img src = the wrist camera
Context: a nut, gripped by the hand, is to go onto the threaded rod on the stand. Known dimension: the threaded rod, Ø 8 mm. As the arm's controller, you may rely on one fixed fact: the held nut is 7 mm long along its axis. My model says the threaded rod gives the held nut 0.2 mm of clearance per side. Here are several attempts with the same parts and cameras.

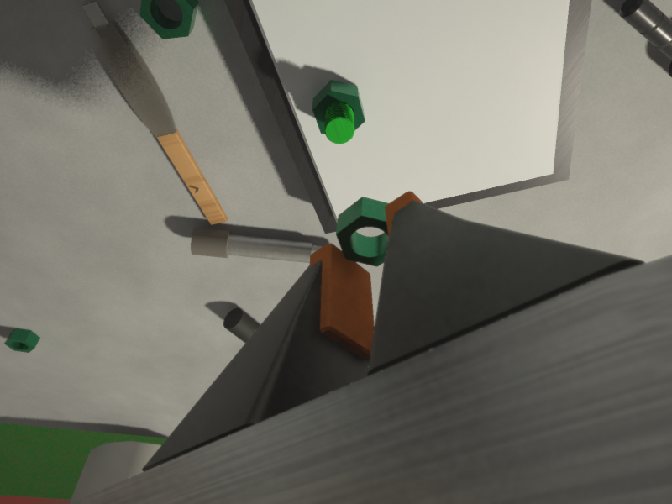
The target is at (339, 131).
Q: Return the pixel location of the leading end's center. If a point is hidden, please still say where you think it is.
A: (370, 222)
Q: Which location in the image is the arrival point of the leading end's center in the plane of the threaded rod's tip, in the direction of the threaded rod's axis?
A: (363, 152)

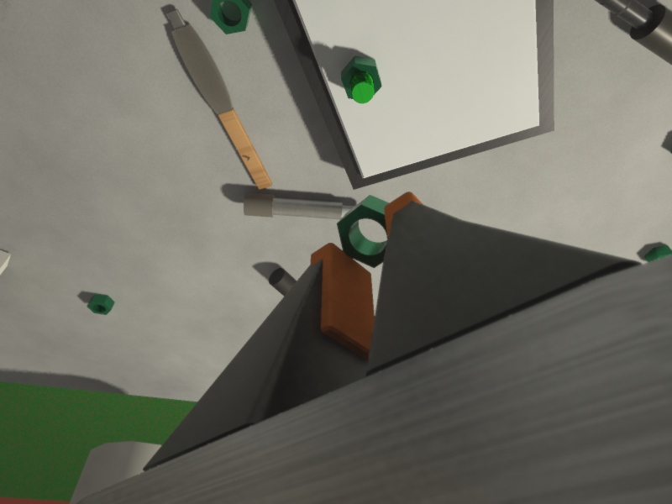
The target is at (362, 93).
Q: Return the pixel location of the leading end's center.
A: (376, 225)
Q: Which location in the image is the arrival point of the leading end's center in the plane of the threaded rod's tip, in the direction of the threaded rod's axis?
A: (363, 93)

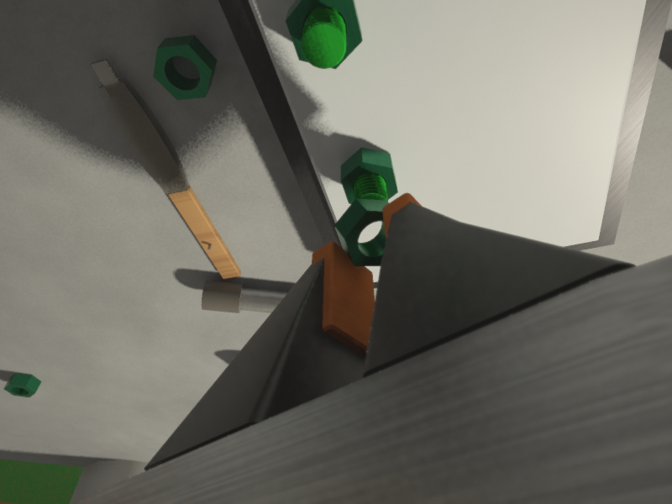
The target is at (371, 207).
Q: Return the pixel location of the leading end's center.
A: (364, 225)
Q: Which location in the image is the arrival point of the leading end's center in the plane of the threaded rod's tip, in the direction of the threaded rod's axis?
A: (363, 208)

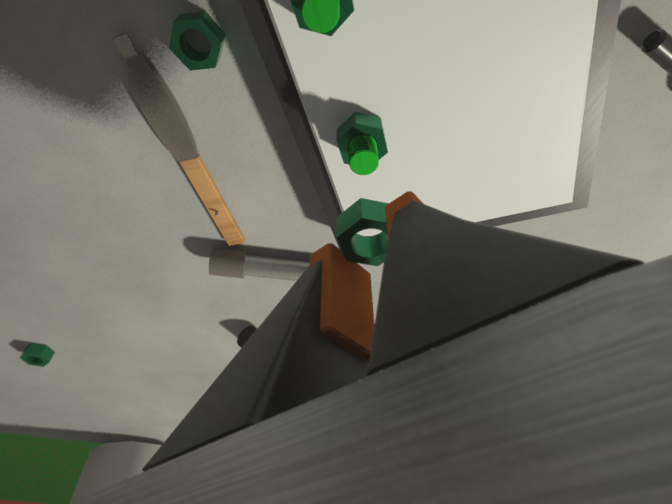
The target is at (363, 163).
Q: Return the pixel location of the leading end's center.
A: (368, 222)
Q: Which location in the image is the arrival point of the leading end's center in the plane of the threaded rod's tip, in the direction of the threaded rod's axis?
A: (363, 163)

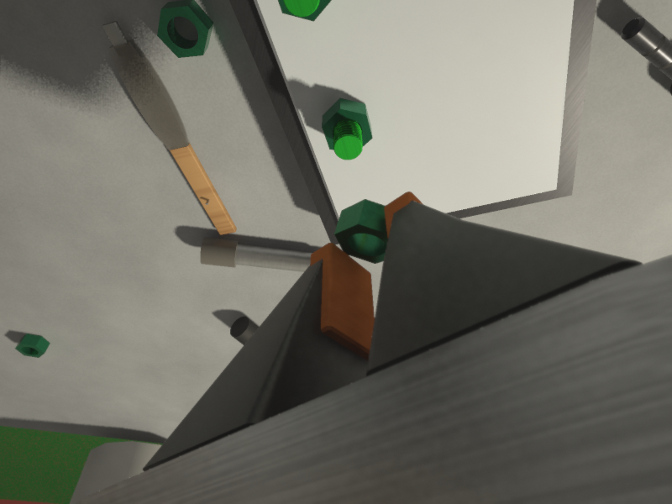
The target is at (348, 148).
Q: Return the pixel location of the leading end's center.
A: (373, 219)
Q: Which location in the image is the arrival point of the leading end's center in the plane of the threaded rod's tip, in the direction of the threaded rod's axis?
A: (367, 150)

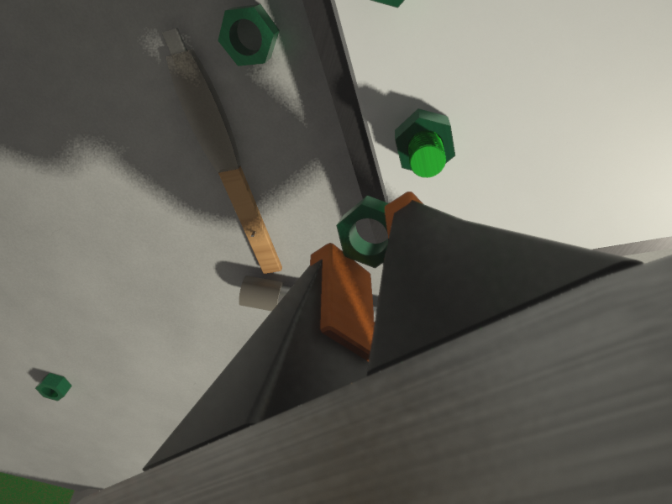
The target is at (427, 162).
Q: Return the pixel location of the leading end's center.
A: (374, 226)
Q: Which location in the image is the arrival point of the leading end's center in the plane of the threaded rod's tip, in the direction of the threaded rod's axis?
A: (375, 211)
